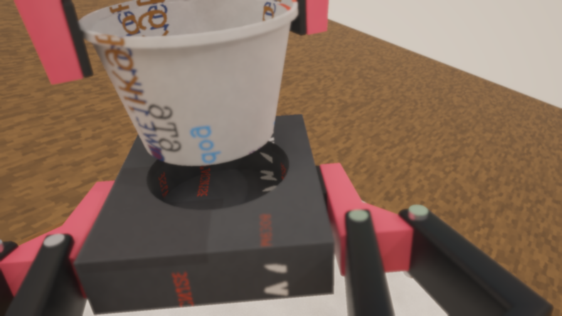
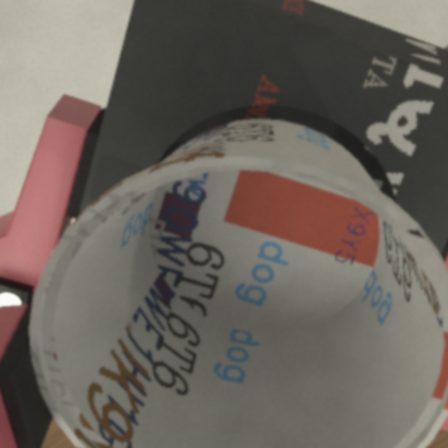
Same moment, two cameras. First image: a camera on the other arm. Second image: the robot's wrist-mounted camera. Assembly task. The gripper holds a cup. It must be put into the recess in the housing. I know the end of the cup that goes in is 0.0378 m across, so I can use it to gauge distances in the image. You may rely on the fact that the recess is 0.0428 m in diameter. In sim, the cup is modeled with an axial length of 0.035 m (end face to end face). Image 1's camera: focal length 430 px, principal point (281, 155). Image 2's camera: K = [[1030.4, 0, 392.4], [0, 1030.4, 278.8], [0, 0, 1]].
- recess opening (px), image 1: (218, 166)
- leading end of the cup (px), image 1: (209, 132)
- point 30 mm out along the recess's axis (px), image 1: (204, 71)
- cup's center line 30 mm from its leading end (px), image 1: (194, 31)
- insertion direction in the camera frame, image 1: [0.05, 0.86, 0.50]
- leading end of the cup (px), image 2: (265, 233)
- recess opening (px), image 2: (271, 227)
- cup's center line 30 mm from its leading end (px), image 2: (253, 334)
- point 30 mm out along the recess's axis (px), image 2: (261, 319)
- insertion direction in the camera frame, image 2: [-0.05, -0.48, 0.87]
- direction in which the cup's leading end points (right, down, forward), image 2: [-0.05, -0.48, 0.87]
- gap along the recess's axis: 10 mm
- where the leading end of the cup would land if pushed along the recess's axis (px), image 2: (269, 206)
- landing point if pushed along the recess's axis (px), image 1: (214, 161)
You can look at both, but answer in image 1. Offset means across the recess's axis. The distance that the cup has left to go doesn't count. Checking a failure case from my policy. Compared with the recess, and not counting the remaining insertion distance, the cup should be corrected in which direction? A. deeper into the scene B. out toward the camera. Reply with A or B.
B
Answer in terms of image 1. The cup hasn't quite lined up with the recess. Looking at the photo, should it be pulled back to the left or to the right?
It should be pulled back to the right.
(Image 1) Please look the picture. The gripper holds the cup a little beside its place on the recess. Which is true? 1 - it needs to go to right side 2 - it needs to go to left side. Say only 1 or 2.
1
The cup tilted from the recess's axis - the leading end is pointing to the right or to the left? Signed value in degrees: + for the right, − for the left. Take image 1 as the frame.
0.0
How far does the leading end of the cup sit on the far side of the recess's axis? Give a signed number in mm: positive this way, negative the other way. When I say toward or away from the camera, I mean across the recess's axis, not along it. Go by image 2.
-4
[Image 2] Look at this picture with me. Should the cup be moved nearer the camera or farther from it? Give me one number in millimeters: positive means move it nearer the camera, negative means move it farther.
-4 mm
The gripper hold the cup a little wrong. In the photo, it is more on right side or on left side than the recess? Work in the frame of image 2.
Left side
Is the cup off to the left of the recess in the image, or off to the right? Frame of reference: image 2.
It's off to the left.
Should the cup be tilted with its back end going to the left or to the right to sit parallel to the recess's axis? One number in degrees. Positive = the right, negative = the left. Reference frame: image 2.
0.0
